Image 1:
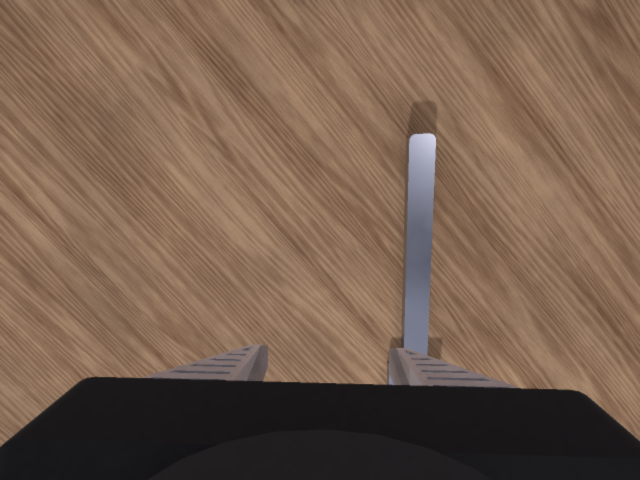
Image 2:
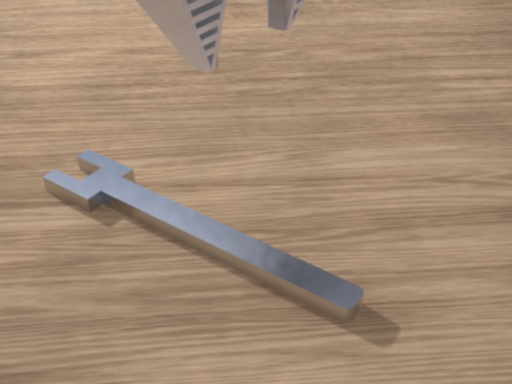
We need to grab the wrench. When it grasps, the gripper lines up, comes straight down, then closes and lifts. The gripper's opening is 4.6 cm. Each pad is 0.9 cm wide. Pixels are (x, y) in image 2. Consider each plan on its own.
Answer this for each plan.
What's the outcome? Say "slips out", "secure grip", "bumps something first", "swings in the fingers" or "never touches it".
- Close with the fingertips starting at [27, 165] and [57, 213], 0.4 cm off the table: slips out
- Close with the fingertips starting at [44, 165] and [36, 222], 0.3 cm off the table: slips out
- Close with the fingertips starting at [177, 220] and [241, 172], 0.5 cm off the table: bumps something first
